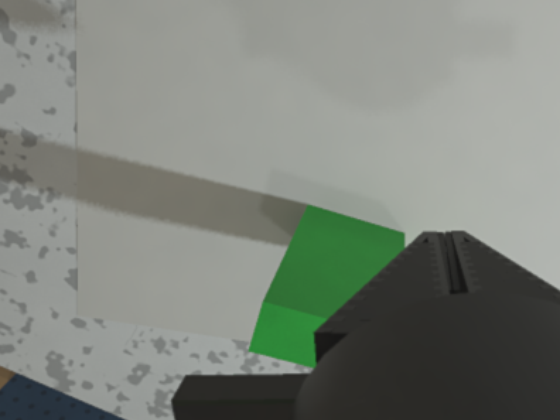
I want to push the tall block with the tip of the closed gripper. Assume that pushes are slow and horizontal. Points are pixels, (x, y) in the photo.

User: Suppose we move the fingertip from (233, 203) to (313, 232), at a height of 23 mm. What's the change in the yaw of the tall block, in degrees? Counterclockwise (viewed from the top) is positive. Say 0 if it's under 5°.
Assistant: -28
